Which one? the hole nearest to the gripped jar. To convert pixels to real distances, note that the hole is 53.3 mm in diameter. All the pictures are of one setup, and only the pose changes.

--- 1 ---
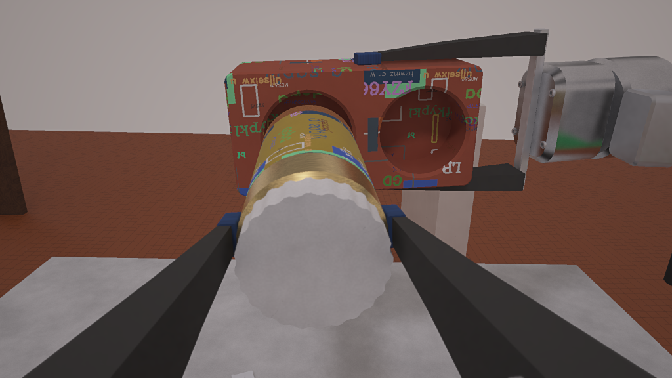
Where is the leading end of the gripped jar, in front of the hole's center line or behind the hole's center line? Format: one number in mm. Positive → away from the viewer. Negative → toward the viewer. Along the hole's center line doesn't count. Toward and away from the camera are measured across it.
0.0
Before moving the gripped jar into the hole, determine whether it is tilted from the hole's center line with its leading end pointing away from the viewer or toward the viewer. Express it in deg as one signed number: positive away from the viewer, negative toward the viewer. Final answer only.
0
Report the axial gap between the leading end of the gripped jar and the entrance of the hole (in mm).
23.4

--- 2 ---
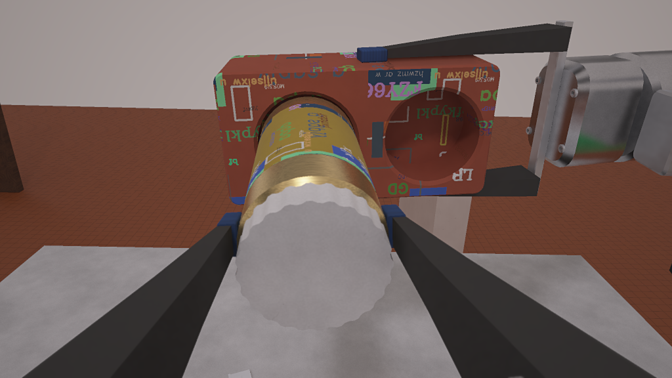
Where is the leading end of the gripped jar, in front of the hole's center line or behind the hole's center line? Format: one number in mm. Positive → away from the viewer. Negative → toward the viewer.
-1.2
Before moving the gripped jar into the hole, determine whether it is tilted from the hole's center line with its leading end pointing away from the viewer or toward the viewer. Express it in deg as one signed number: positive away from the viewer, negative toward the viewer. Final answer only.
0
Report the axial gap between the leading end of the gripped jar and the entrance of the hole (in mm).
0.3

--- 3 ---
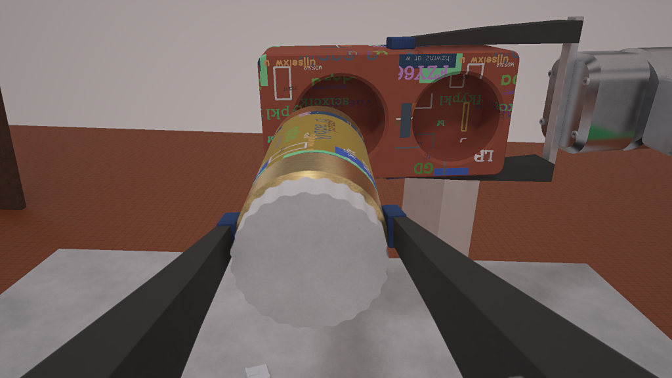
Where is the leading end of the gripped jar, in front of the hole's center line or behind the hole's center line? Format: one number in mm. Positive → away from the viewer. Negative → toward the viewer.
7.0
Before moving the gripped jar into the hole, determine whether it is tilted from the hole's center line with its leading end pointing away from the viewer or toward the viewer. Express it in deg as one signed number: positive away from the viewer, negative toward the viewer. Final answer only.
1
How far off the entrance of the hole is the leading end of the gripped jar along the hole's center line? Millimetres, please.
Unclear from nearly end-on: roughly 15 to 42 mm. A side view would settle it.

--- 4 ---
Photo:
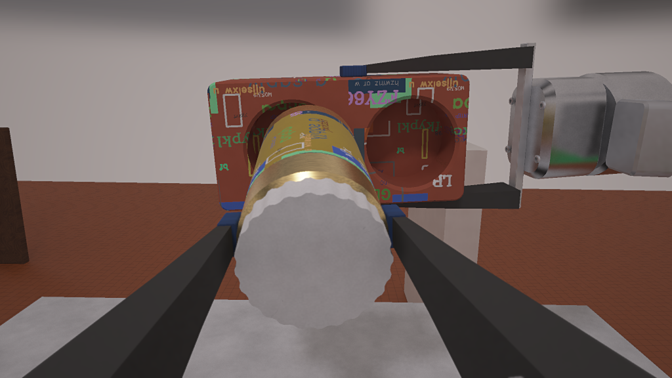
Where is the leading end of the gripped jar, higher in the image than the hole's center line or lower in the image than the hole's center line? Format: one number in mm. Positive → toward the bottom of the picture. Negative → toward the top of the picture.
-2.4
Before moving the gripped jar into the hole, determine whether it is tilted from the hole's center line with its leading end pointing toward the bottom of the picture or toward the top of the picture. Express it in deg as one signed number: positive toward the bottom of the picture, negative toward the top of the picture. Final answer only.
-7
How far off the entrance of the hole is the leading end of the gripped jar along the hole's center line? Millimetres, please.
Unclear from nearly end-on: roughly 10 to 36 mm. A side view would settle it.

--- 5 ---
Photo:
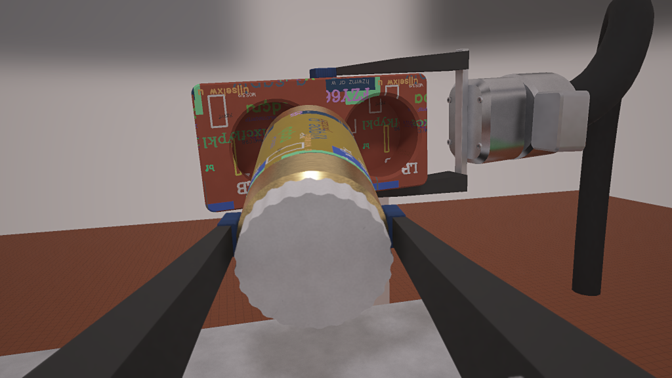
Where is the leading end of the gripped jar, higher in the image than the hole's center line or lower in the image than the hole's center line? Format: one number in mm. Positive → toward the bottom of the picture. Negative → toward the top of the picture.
-1.1
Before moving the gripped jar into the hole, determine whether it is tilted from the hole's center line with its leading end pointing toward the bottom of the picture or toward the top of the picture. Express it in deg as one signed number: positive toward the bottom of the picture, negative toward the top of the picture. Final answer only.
-11
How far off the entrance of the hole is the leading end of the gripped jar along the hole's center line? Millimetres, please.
Unclear from nearly end-on: roughly 25 to 53 mm. A side view would settle it.

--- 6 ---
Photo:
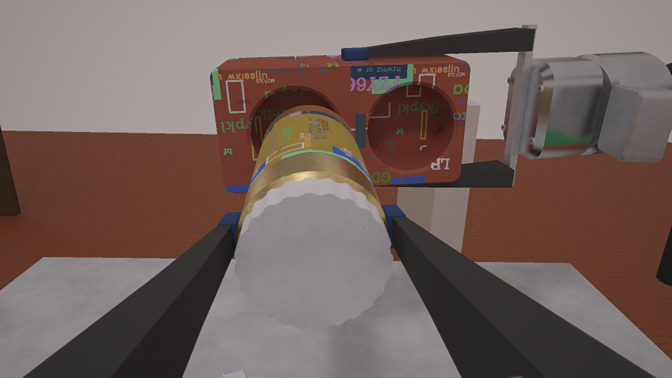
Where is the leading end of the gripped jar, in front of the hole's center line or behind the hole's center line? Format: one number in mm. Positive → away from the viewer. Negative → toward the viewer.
2.6
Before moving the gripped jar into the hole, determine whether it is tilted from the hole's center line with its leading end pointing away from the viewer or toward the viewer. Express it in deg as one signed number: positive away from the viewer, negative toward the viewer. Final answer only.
0
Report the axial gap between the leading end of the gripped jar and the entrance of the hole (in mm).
22.9

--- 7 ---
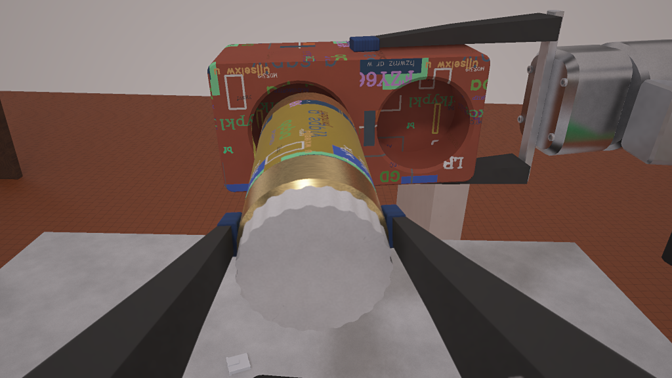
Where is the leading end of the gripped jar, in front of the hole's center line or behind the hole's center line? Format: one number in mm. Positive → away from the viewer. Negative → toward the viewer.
0.4
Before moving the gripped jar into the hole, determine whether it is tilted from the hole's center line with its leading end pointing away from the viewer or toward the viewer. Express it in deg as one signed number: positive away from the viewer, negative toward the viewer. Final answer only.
0
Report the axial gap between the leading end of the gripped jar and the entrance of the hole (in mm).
7.4

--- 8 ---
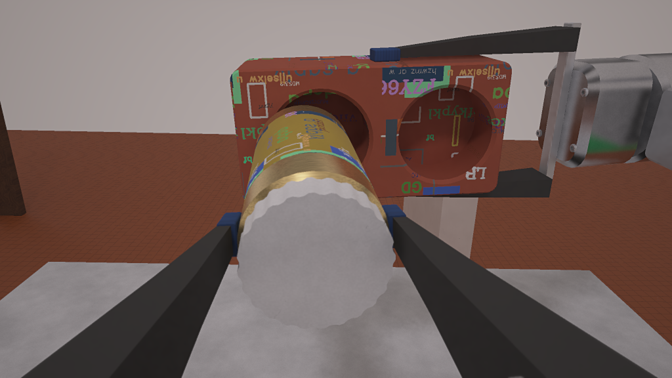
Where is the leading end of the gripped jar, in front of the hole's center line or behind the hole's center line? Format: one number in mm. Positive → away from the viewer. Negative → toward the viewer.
3.9
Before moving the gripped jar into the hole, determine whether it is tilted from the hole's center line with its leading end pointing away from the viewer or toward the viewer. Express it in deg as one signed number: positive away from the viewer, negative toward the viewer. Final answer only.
0
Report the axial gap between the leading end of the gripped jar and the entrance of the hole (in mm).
1.6
